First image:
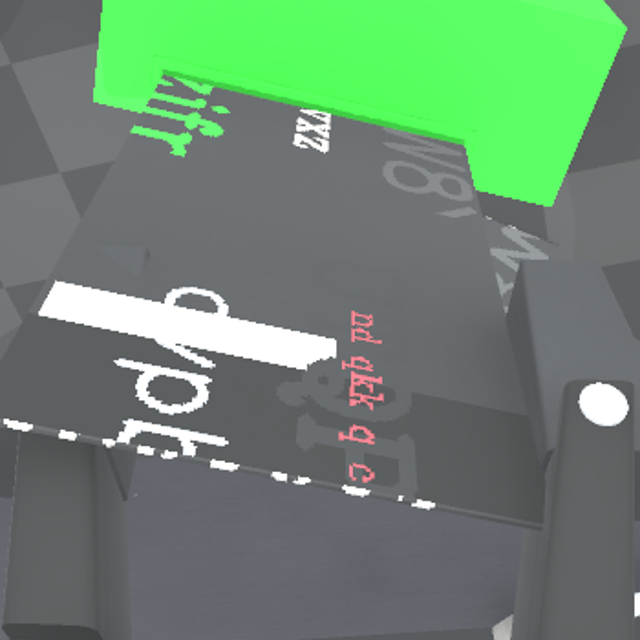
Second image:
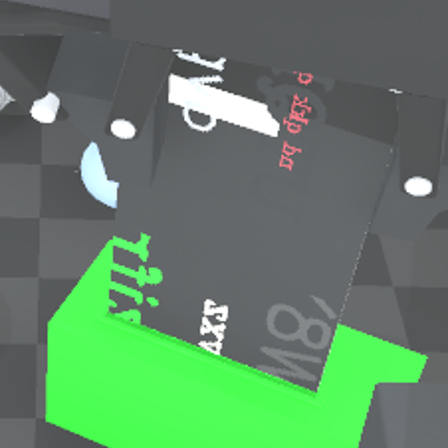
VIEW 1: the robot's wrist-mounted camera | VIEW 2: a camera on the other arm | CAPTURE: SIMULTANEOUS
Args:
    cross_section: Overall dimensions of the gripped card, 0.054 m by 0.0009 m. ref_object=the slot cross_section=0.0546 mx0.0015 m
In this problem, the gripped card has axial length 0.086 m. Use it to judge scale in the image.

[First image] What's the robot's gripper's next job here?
It's lined up and straight, so push it straight in.

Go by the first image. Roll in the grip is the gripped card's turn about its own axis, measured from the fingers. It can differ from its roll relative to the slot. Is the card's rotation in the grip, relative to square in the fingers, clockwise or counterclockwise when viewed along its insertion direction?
Clockwise

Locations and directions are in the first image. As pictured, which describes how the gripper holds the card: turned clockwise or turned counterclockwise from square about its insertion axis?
It's held turned clockwise from square.
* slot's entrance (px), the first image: (315, 109)
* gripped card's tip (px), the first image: (316, 112)
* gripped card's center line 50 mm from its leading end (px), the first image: (297, 264)
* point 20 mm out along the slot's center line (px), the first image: (309, 158)
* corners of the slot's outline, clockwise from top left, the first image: (166, 70), (461, 139), (458, 147), (165, 78)
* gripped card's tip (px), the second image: (210, 350)
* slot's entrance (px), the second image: (208, 353)
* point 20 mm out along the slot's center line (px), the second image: (219, 293)
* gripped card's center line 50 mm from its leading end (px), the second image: (240, 185)
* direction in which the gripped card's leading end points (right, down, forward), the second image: [-0.06, 0.66, 0.75]
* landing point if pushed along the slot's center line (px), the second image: (209, 353)
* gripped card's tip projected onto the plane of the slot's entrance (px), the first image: (316, 110)

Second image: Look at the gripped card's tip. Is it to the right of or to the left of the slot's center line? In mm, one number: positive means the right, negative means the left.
+0.2

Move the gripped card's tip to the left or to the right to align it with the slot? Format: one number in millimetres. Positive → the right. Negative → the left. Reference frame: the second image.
-0.2
